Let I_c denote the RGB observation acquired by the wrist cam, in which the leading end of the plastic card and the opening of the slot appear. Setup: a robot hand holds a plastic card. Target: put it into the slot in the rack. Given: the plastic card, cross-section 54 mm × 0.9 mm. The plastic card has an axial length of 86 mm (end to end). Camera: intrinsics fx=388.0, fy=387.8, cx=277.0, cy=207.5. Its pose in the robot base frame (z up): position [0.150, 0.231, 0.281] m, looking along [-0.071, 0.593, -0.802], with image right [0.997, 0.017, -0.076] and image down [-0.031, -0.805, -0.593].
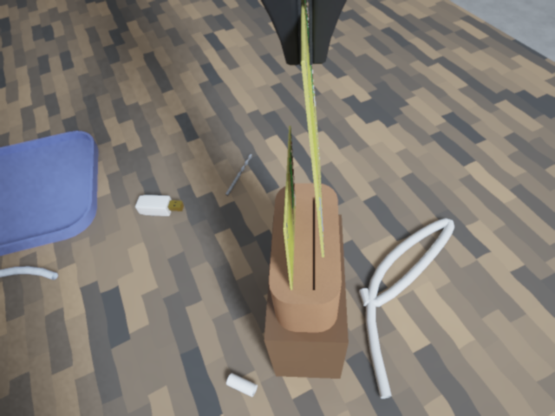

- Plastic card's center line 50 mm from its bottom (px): (312,112)
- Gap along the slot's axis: 30.0 mm
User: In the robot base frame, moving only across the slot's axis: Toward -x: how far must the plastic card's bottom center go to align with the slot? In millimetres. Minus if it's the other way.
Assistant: 3.1
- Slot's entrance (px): (313,240)
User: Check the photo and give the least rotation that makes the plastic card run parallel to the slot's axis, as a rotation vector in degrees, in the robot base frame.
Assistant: [1, 4, 0]
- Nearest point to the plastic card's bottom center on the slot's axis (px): (313,204)
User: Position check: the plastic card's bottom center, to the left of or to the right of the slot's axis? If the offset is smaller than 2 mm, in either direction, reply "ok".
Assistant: Right
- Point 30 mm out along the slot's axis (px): (313,204)
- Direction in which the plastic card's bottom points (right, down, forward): [0.14, 0.61, 0.78]
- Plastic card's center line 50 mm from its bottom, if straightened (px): (322,114)
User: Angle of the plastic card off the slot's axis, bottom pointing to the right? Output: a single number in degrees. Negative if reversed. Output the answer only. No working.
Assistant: 4
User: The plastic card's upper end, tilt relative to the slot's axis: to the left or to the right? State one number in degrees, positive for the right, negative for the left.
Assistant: -4
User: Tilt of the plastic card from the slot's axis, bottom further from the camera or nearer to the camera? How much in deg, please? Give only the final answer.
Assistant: Nearer, 1°
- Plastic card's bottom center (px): (320,203)
